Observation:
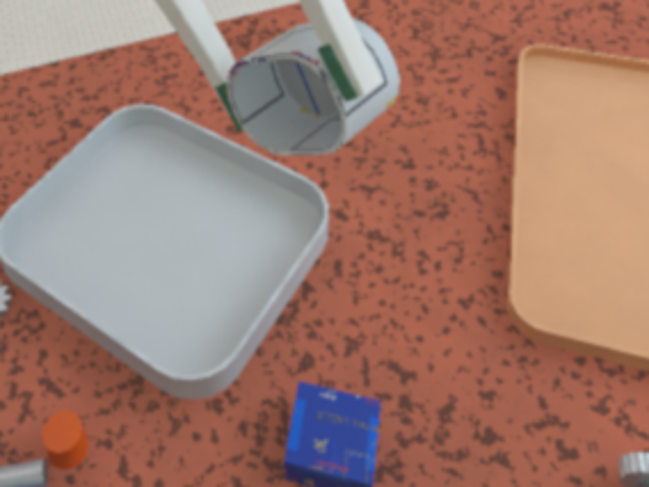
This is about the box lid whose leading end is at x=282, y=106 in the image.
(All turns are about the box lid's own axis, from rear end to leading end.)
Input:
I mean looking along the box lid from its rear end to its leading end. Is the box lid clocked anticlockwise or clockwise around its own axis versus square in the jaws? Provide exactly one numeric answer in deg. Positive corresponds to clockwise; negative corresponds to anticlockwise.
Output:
-8

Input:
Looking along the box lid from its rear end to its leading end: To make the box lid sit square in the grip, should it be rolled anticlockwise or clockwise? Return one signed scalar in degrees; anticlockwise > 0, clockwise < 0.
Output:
-8

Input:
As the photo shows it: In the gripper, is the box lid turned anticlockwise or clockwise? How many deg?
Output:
Clockwise, 8°

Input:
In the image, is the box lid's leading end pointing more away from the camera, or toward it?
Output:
Toward
